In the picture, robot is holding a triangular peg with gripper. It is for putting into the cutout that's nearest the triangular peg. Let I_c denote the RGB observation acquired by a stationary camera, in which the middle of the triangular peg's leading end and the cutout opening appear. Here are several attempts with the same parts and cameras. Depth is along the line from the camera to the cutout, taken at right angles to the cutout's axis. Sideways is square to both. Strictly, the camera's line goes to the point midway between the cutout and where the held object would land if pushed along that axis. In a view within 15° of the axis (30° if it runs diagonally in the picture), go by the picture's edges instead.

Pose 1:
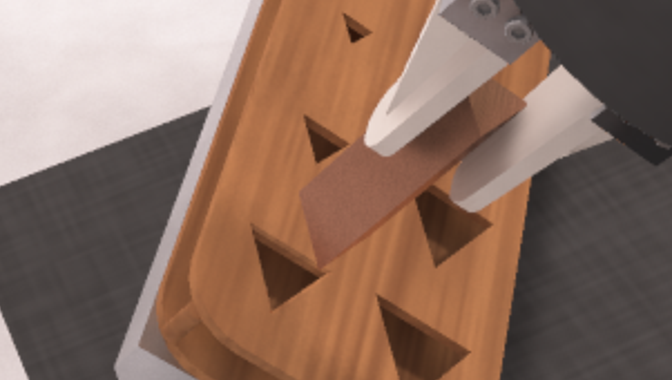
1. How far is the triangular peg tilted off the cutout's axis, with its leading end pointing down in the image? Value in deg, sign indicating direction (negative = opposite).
0.0

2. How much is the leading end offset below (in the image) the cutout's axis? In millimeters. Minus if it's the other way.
0.0

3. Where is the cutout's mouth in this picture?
(285, 269)

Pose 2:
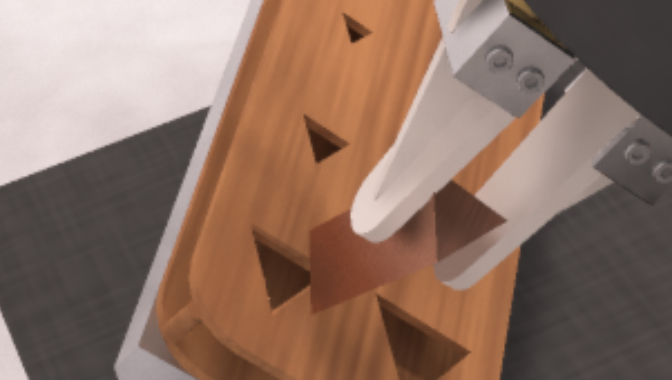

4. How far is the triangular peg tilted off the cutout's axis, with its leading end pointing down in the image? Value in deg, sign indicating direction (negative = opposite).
-6.8

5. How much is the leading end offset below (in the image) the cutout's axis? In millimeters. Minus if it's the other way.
7.9

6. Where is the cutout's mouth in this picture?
(285, 269)

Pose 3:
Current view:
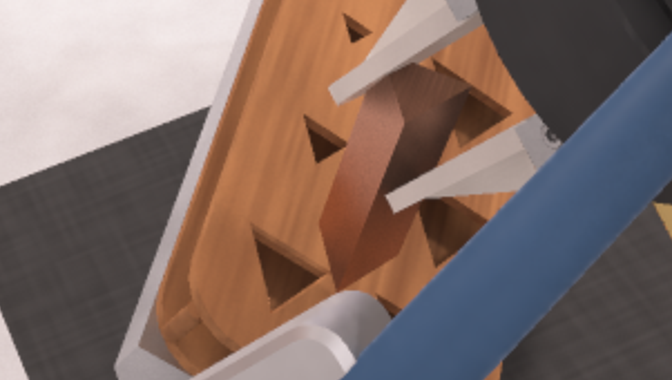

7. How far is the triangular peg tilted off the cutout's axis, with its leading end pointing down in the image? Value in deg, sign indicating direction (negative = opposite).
18.3

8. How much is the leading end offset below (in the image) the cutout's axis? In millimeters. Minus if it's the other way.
7.5

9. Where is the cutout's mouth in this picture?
(285, 269)

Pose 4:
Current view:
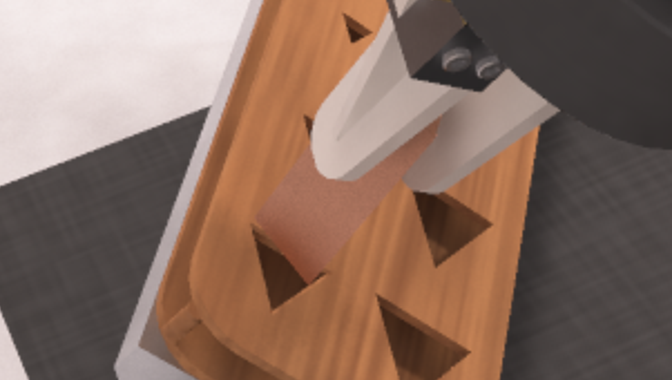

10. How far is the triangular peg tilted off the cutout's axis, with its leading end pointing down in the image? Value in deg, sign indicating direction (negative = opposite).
6.7

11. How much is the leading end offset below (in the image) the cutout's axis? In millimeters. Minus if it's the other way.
-3.1

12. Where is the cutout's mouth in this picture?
(285, 269)

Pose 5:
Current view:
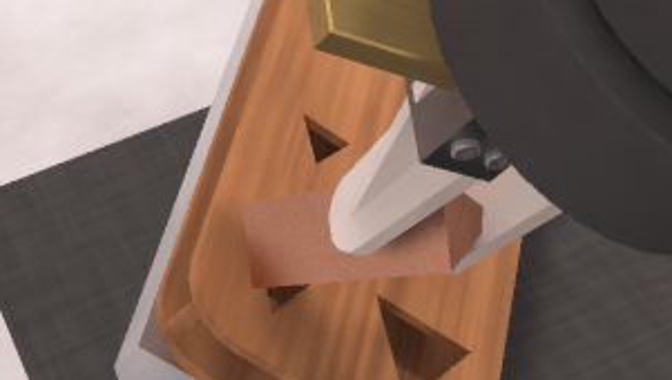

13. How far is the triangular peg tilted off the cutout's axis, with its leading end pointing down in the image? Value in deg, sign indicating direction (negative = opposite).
-24.1

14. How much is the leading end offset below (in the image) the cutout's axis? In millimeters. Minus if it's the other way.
-8.0

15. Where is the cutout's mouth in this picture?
(285, 269)
